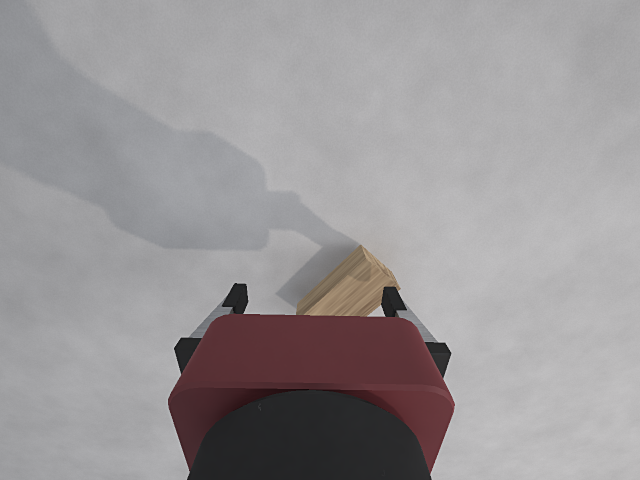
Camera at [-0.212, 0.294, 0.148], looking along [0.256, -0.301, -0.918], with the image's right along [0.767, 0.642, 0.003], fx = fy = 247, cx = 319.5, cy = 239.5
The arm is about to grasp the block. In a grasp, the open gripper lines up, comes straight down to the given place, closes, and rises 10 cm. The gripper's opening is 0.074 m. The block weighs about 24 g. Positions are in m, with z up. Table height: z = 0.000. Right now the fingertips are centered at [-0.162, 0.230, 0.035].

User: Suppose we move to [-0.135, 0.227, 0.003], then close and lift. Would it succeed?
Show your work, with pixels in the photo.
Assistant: Open fingertips: [288, 289] and [394, 292]
Their height above the table: 0.003 m
Way in: clear.
The fingers overlap it by 0.017 m from their tips.
Width at the pads: 0.049 m
Once gripped, the pads press on it about 15° from head-on.
Weight: about 24 g
Center of mass: [344, 296], 0.000 m horizontally from the middle of where it's gripped
The pads can hold that.
Answer: Yes

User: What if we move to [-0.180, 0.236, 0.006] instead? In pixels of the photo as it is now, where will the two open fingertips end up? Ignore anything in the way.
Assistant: [240, 244] and [358, 247]

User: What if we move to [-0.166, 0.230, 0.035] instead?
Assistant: [240, 288] and [376, 291]
